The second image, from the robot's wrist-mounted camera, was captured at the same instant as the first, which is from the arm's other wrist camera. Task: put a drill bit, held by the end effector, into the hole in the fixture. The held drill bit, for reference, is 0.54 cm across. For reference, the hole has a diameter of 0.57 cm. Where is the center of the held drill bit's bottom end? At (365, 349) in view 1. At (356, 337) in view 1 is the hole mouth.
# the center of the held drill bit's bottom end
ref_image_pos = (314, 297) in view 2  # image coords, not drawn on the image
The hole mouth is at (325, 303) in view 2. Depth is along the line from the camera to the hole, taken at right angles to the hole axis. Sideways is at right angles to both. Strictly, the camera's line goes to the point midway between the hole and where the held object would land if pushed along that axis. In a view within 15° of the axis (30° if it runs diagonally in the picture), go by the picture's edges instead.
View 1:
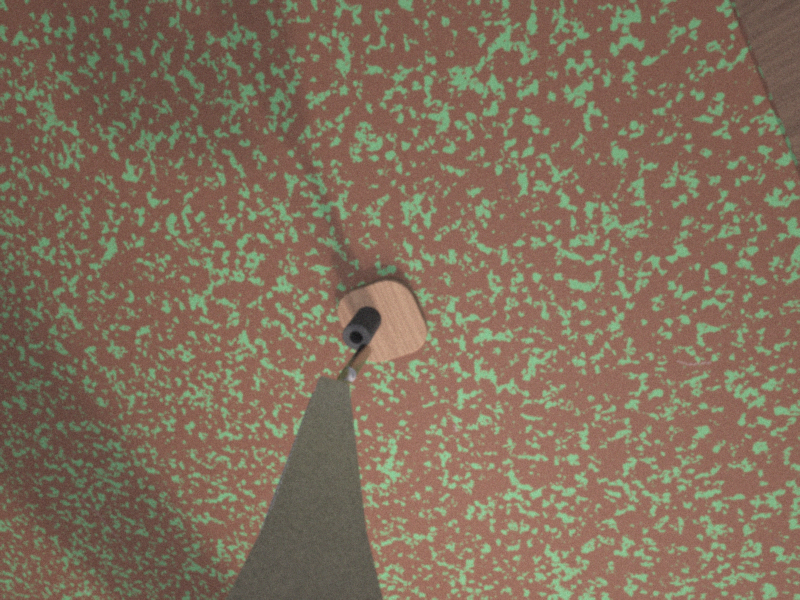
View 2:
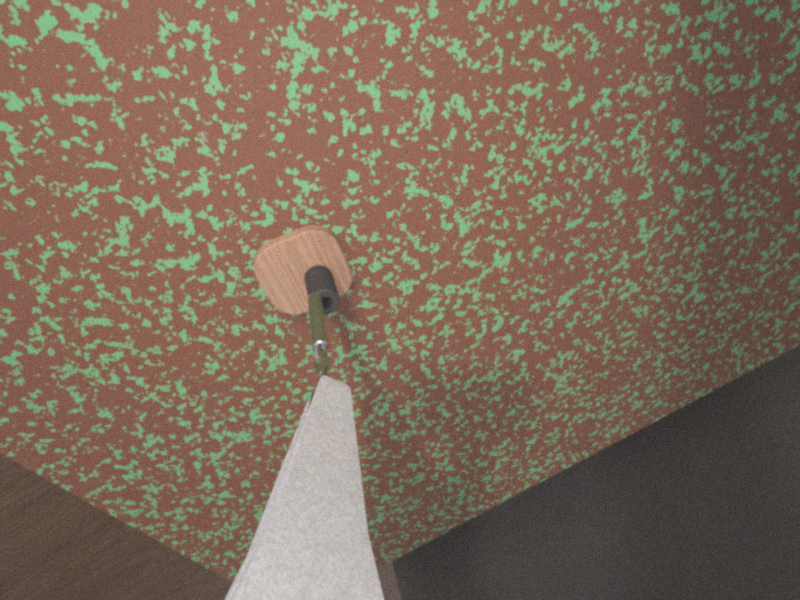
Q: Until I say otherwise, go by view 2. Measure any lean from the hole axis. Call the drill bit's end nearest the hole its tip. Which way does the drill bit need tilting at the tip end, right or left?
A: Left
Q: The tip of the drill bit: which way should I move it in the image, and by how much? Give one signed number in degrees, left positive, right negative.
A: 4°
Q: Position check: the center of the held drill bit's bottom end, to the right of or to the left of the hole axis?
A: Left
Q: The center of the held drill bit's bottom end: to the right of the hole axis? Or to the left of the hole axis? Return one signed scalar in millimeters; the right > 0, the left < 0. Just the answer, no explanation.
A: -3
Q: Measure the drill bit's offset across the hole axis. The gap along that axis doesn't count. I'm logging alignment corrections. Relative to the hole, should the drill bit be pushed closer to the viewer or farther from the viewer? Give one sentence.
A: It should be pushed farther from the viewer.
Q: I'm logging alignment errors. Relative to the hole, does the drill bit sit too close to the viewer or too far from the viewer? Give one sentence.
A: It sits too close to the viewer.
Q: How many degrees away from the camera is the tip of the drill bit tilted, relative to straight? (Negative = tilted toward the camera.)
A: -6°
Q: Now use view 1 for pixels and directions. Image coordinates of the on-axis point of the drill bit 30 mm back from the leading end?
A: (345, 379)
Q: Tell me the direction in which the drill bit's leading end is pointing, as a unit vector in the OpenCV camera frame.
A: [0.16, -0.24, 0.96]
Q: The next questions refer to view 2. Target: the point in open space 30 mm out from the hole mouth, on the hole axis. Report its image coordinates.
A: (337, 352)
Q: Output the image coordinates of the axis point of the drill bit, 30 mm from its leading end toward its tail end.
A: (321, 356)
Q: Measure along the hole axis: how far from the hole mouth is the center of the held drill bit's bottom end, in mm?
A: 2 mm
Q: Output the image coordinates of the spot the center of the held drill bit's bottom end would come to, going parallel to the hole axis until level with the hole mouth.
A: (314, 294)
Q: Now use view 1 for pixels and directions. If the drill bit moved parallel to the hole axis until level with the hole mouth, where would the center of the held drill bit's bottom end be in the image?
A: (366, 347)
